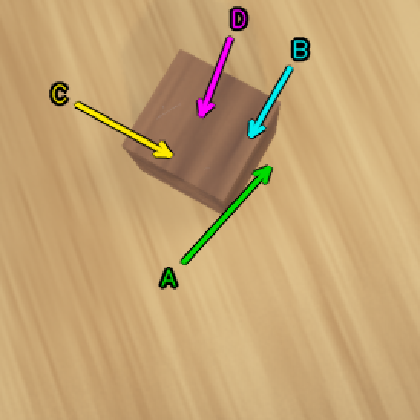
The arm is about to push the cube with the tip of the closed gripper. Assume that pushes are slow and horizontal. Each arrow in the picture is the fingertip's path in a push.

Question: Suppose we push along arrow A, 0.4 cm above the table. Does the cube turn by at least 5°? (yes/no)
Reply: yes
